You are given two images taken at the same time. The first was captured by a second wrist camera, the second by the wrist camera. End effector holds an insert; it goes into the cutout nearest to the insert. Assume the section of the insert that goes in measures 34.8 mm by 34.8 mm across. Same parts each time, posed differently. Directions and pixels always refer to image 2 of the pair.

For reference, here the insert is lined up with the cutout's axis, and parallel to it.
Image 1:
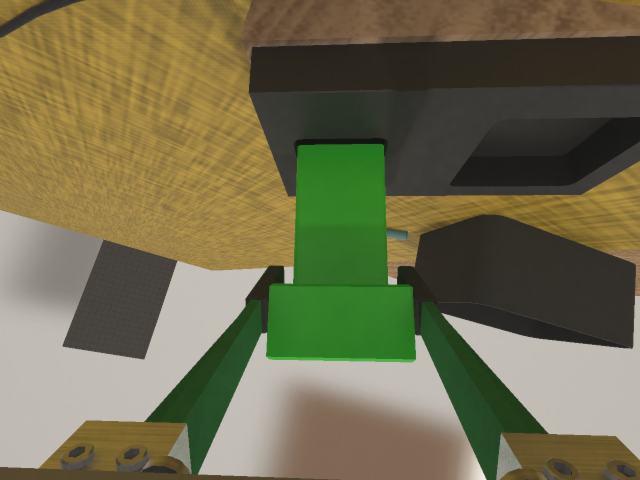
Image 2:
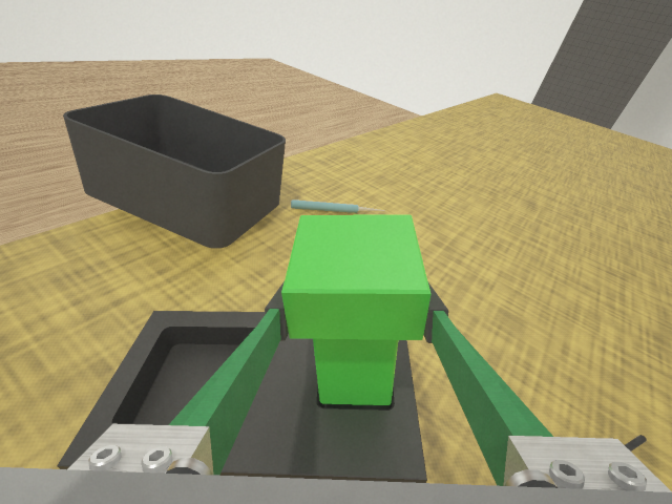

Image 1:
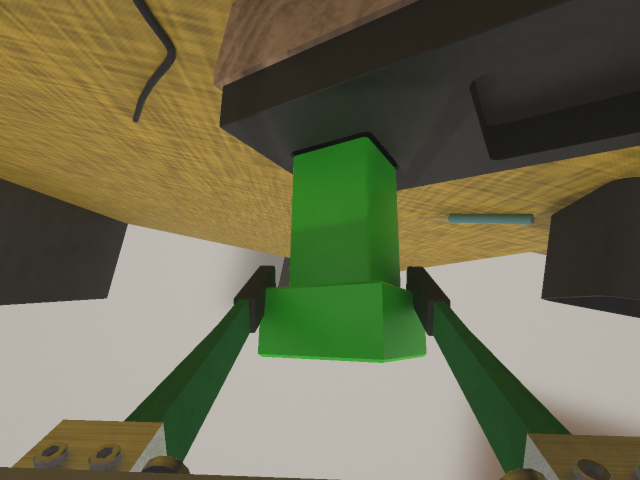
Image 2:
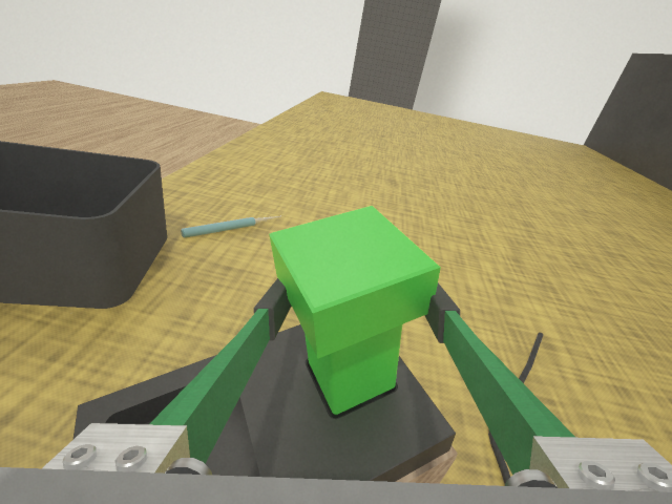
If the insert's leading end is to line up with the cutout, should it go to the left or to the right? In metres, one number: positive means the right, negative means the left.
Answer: -0.0003
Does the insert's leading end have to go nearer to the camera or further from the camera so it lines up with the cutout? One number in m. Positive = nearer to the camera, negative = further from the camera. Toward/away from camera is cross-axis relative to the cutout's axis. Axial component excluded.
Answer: 0.0000
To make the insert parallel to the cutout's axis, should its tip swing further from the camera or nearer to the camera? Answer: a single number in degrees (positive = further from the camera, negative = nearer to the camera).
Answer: -0.3
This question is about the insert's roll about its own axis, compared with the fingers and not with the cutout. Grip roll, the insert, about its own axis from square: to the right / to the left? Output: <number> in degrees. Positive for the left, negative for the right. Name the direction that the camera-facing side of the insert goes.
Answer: -27.3
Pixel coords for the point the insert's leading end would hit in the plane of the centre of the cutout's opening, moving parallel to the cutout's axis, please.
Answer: (350, 373)
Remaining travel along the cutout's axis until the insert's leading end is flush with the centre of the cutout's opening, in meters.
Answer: 0.0013 m

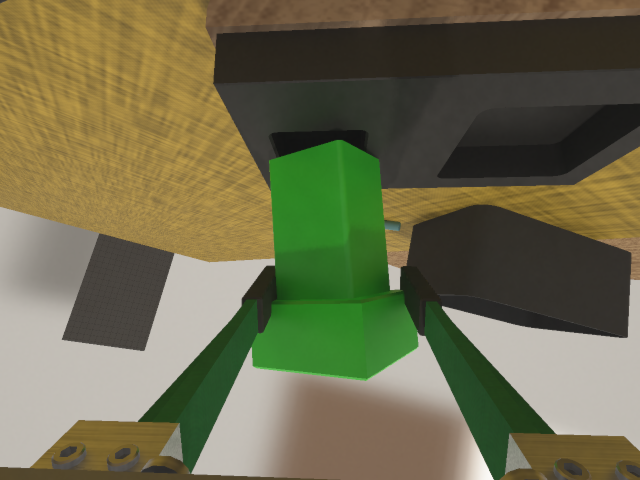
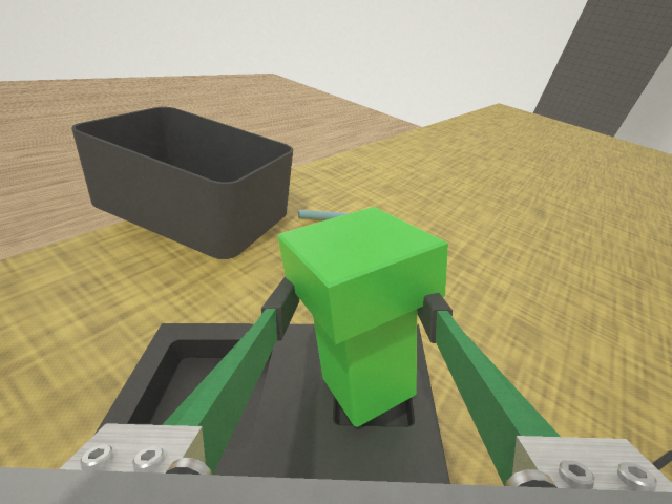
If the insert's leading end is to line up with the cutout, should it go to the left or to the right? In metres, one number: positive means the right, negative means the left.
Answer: 0.0022
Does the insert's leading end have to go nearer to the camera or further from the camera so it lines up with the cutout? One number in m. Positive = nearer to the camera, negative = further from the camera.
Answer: 0.0004
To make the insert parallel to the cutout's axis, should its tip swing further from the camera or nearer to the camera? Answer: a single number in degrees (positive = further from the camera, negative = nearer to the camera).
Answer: 7.3
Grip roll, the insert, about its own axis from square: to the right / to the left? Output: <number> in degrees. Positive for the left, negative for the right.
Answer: -30.3
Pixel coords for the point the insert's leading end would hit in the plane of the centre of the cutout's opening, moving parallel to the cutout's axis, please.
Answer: (367, 387)
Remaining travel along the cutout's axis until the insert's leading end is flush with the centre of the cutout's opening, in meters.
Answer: 0.0029 m

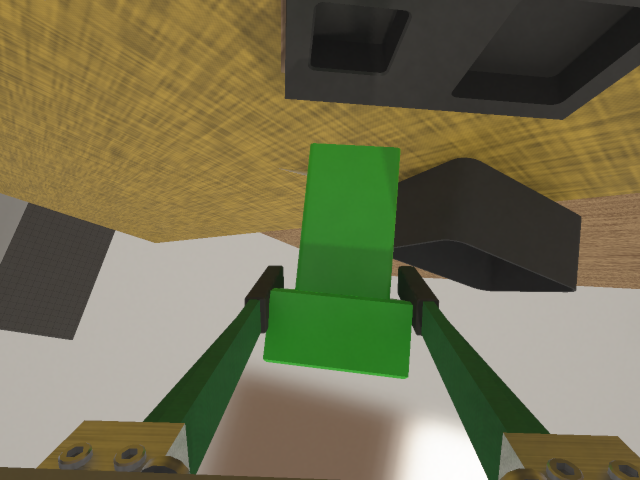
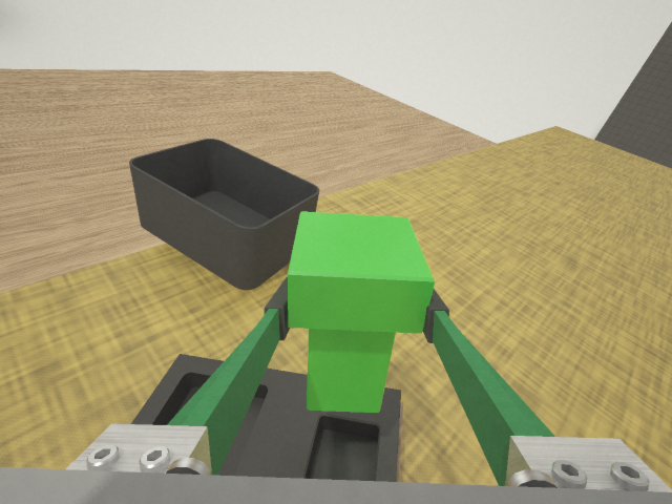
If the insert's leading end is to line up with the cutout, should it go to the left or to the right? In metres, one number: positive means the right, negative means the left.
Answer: -0.0004
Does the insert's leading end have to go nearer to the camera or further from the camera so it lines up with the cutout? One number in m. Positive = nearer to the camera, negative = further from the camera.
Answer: 0.0114
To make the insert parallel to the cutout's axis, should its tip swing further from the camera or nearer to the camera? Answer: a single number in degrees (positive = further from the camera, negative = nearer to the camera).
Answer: 4.5
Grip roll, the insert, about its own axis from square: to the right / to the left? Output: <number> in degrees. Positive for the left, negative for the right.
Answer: -2.9
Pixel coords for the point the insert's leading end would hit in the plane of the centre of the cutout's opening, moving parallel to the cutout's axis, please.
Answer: (344, 430)
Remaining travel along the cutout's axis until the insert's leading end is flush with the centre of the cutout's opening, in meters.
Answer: 0.0486 m
